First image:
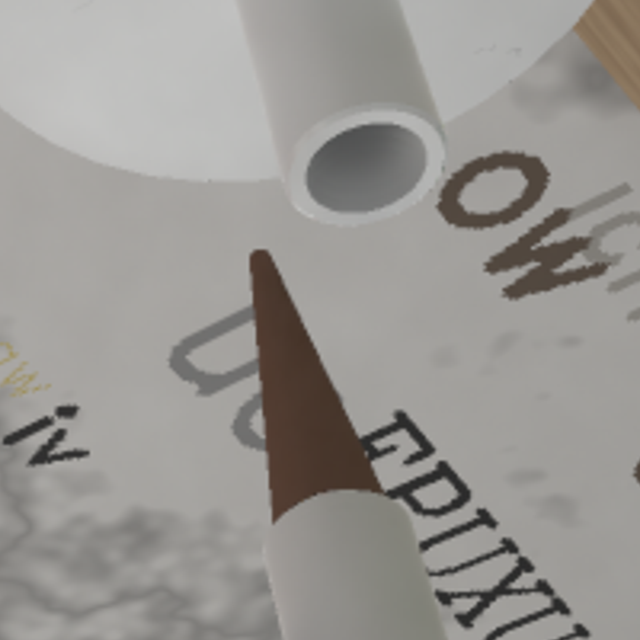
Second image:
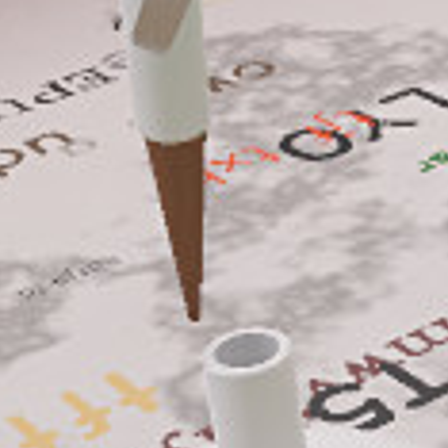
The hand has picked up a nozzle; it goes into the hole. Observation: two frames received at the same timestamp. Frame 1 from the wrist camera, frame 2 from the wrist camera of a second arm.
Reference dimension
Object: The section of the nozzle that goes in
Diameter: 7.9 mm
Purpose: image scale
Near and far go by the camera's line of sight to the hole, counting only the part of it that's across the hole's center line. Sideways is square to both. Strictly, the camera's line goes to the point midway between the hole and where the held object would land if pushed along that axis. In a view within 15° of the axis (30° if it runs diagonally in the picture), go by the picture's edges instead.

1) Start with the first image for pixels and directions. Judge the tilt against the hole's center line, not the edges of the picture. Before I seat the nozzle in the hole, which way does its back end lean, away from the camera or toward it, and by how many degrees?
Toward the camera, by 3 degrees.
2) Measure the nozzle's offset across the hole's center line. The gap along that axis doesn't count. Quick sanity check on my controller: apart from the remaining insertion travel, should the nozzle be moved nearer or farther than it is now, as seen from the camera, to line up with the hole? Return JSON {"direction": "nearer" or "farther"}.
{"direction": "nearer"}
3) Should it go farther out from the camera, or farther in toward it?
Farther in toward the camera, 4 mm.
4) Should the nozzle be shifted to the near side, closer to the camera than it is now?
Yes
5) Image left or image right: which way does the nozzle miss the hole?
Image left
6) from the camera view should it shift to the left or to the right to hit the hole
to the right
